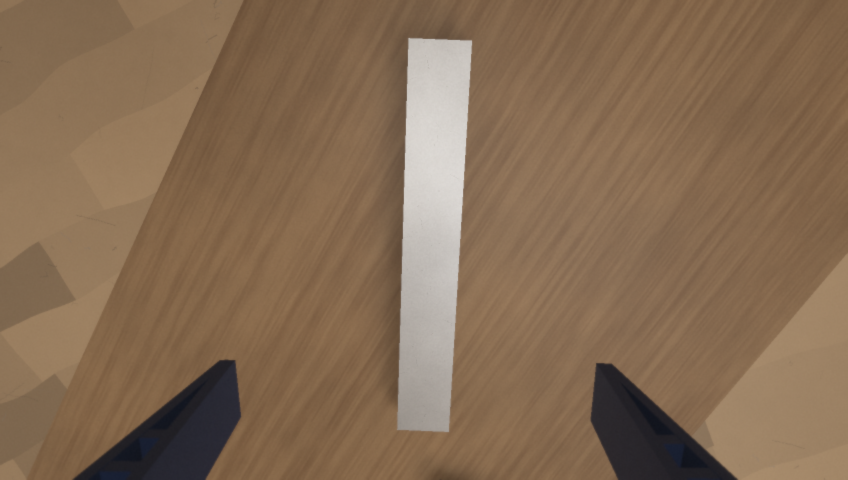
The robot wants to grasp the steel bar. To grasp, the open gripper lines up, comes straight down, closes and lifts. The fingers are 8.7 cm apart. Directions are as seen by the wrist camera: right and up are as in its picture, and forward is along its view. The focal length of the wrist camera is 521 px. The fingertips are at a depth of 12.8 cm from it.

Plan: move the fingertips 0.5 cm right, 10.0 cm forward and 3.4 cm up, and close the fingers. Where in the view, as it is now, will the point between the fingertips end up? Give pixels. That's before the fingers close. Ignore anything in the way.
(429, 247)

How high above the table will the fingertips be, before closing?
0.5 cm

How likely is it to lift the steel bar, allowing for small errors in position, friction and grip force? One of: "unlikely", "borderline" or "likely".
likely

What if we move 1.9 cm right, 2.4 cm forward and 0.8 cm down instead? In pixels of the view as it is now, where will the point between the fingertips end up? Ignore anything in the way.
(482, 395)

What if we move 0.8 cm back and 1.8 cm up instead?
(414, 320)

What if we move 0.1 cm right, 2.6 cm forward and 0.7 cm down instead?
(420, 387)

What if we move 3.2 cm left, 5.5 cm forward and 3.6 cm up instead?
(326, 243)

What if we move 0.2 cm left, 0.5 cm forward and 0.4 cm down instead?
(407, 399)

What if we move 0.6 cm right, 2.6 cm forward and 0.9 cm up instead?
(435, 333)

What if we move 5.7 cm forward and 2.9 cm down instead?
(417, 424)

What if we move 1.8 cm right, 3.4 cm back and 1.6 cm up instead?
(514, 356)
